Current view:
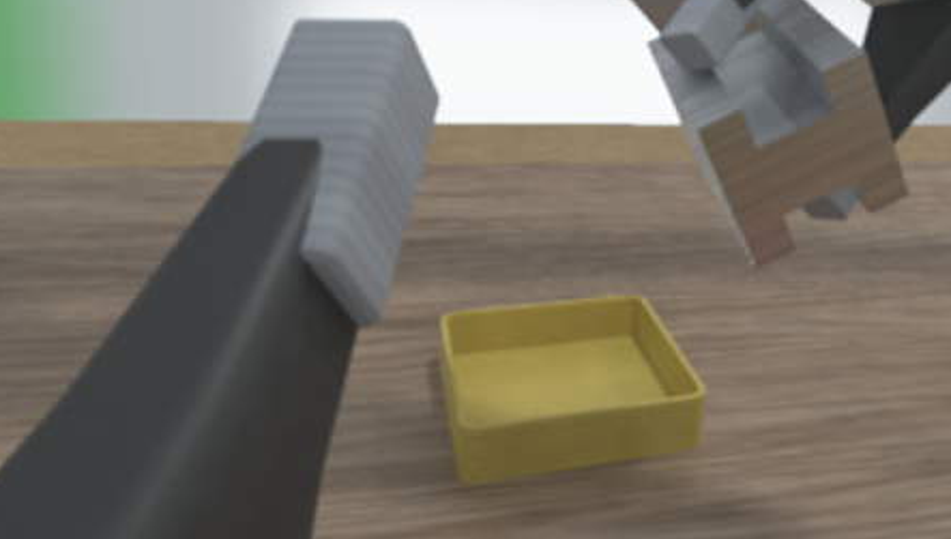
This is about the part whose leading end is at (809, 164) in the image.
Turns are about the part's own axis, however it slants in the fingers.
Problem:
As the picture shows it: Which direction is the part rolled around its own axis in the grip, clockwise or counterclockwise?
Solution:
Clockwise
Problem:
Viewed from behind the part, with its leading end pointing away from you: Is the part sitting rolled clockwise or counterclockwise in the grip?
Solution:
Counterclockwise
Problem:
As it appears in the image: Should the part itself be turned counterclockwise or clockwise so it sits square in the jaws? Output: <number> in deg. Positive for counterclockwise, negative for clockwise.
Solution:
16
